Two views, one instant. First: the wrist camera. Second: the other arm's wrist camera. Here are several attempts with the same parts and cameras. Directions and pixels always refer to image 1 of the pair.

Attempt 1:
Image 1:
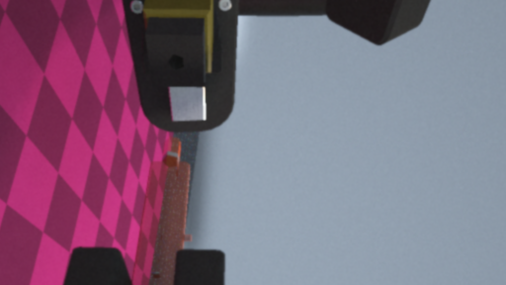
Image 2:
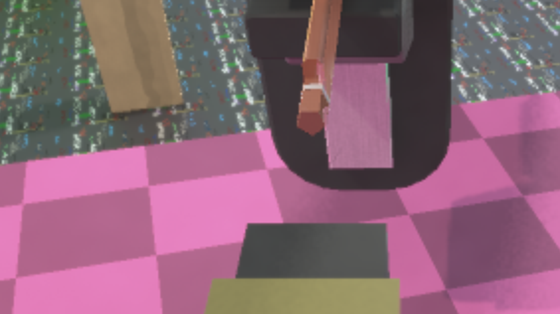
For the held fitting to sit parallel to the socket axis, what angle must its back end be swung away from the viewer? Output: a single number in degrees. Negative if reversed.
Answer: -0.5

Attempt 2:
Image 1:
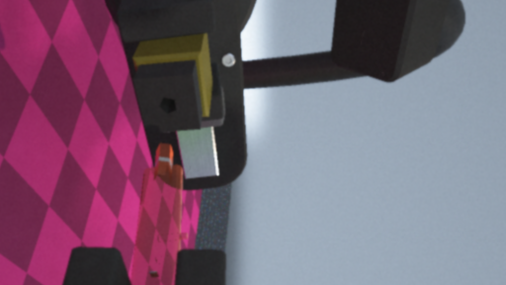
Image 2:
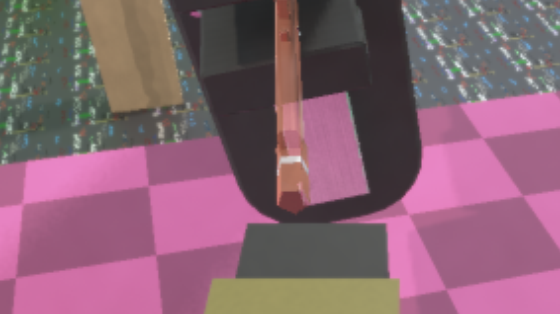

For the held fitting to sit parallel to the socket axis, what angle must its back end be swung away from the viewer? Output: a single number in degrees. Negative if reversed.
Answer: -5.1

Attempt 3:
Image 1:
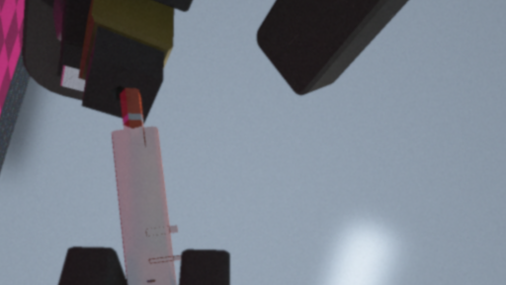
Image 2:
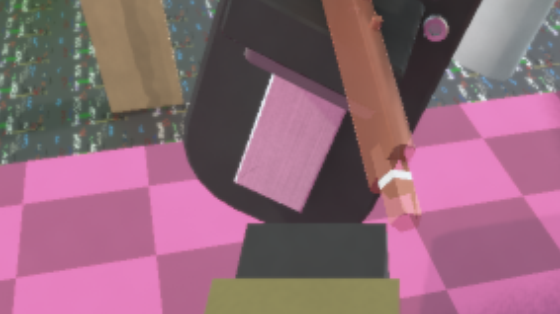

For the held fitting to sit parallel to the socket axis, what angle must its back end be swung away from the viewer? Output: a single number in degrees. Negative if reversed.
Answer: -15.7

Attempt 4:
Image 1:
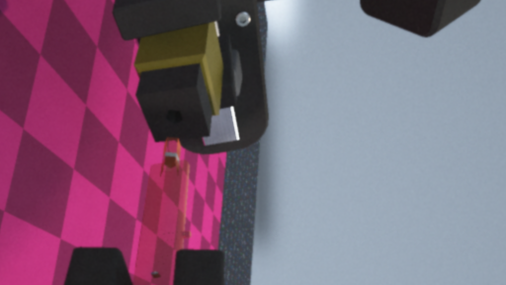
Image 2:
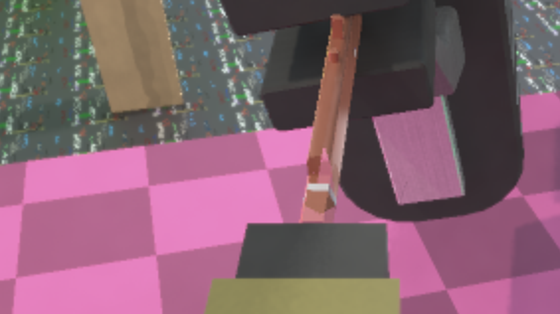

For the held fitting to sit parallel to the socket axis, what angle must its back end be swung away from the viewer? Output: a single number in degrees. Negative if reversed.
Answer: 2.6
